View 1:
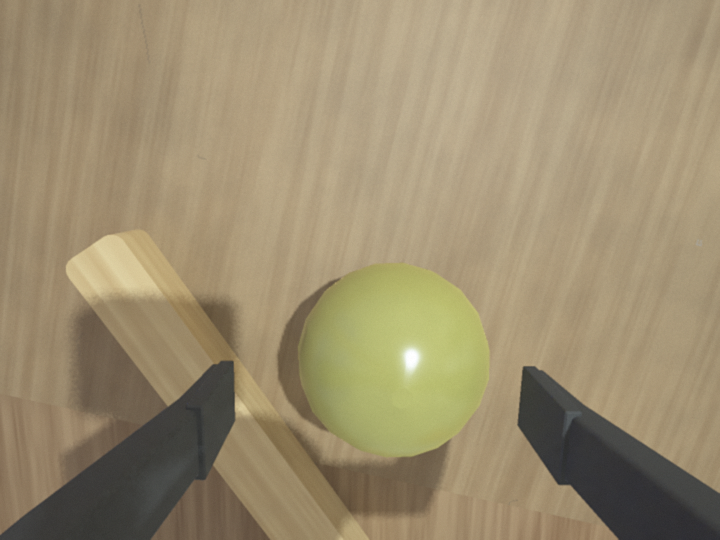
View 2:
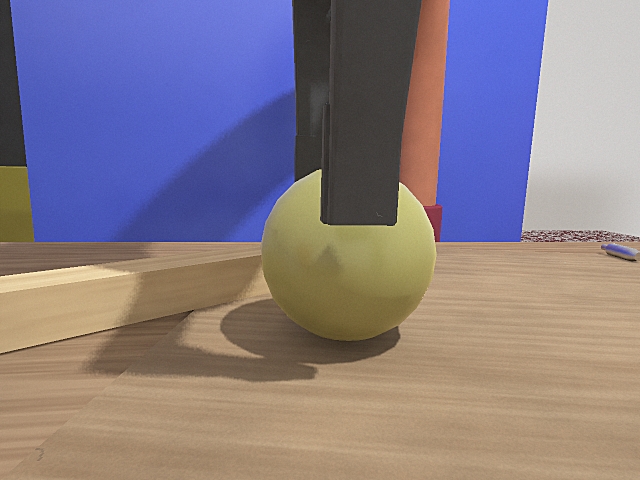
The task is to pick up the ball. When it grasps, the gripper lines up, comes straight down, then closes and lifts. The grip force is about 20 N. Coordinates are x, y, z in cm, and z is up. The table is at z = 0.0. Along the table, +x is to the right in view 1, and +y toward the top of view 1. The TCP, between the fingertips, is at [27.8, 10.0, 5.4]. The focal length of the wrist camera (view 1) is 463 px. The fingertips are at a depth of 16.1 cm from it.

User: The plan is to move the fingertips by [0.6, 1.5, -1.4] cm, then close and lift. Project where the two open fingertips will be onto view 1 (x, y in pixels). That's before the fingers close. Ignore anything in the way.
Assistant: [259, 335] and [524, 340]

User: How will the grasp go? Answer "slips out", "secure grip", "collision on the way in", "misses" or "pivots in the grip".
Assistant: secure grip

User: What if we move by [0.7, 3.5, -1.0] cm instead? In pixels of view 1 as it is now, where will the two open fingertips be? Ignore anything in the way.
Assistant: [255, 286] and [534, 292]
